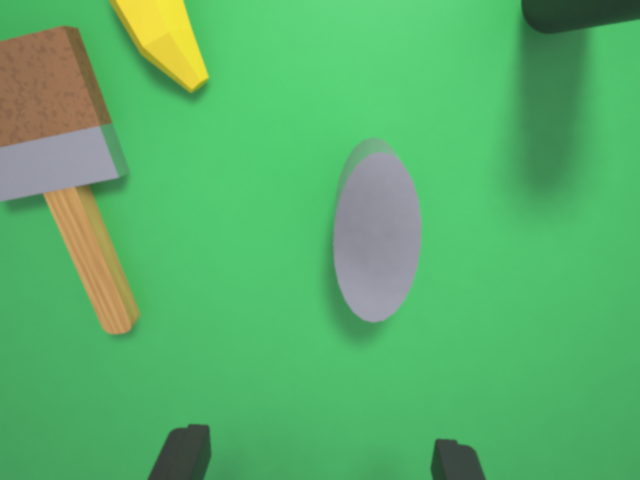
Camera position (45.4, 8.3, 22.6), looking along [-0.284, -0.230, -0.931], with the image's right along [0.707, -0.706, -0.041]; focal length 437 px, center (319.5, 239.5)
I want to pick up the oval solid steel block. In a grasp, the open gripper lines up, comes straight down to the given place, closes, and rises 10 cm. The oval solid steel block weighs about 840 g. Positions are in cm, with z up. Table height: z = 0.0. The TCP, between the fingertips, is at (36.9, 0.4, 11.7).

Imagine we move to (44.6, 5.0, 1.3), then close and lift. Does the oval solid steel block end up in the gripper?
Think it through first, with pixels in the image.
Open fingertips: (299, 132) and (453, 138)
Their height above the table: 1.3 cm
Way in: clear.
The fingers overlap it by 3.0 cm from their tips.
They meet a corner or a slope.
That's too steep for friction to hold.
Answer: No

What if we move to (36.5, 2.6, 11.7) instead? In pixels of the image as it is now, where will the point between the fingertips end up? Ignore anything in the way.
(265, 416)

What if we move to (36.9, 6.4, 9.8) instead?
(198, 302)

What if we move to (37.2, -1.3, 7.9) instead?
(358, 392)

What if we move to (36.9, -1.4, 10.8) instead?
(358, 456)

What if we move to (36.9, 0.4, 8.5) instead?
(324, 382)

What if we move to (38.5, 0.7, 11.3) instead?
(351, 407)

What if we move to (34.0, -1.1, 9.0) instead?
(299, 451)
